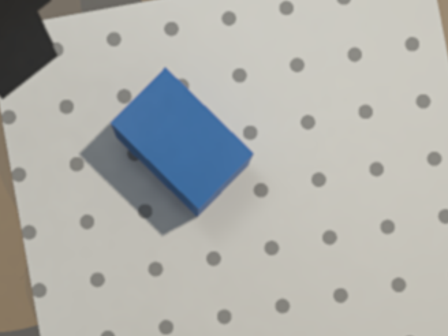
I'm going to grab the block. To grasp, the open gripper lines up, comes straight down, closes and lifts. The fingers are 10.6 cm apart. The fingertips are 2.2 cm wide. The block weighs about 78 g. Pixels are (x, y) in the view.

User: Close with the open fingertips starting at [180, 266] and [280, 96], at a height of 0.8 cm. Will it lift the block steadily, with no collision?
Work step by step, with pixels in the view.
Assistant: Way in: clear.
The fingers overlap it by 2.6 cm from their tips.
Width at the pads: 4.1 cm
Once gripped, the pads press on it about 5° from head-on.
Weight: about 78 g
Center of mass: [182, 145], 2.9 cm horizontally from the middle of where it's gripped
The pads can hold that.
Answer: Yes
